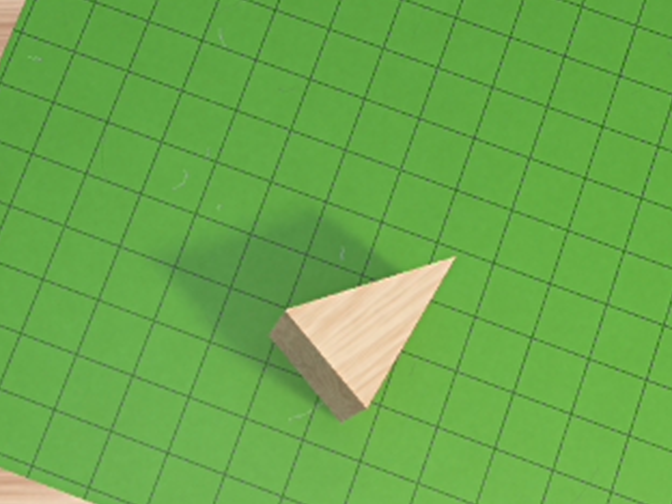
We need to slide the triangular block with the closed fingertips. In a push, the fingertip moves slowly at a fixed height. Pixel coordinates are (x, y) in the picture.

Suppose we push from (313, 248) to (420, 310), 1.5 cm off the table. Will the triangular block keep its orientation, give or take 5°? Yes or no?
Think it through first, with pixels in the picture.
In the picture, it goes mostly right.
The center of mass is at (355, 336).
The push's line passes above the center of mass.
Pushing right, above the center of mass, turns it clockwise.
Answer: No
